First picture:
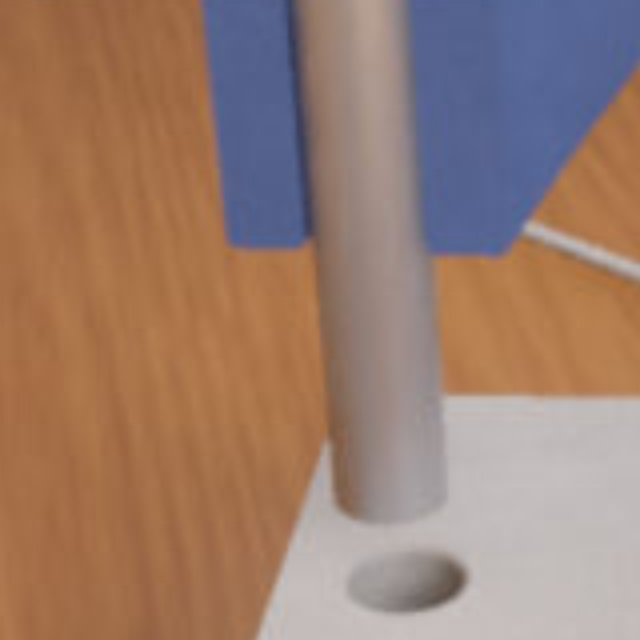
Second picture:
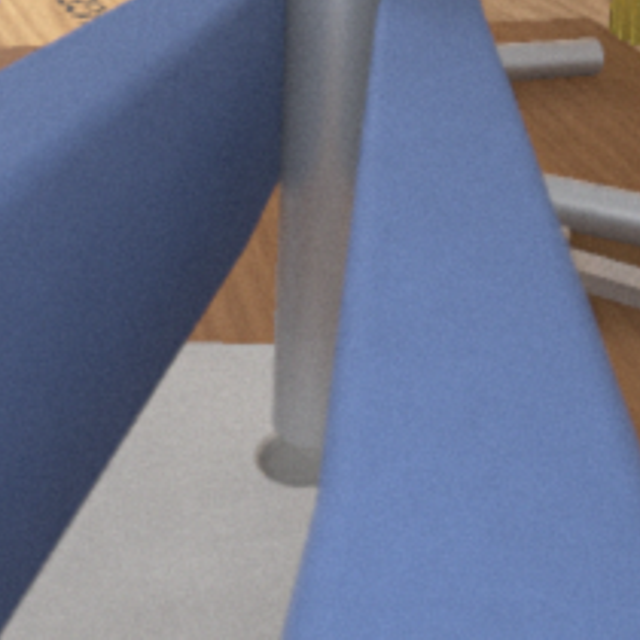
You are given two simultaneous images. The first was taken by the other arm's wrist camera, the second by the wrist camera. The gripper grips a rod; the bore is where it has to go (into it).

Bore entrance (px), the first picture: (405, 578)
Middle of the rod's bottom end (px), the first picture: (391, 495)
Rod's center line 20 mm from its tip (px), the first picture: (376, 292)
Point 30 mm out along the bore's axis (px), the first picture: (383, 272)
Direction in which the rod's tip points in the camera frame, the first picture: [0.10, 0.87, 0.49]
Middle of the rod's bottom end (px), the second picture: (322, 418)
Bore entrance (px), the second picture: (309, 454)
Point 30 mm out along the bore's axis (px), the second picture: (320, 184)
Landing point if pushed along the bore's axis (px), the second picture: (320, 475)
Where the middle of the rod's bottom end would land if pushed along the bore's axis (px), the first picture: (395, 557)

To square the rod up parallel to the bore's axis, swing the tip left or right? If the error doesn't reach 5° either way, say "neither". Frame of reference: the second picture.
neither

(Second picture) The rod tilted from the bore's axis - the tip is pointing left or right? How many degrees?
0°

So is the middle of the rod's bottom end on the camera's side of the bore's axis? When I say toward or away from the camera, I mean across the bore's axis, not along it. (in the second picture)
Yes

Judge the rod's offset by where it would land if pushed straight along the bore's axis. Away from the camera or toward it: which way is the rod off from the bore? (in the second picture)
toward

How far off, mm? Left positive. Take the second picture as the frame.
-1.2 mm

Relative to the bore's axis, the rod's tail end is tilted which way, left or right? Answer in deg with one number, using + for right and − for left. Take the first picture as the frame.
0

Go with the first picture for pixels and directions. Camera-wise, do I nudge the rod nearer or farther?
nearer

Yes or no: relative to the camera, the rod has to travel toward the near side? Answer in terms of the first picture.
Yes
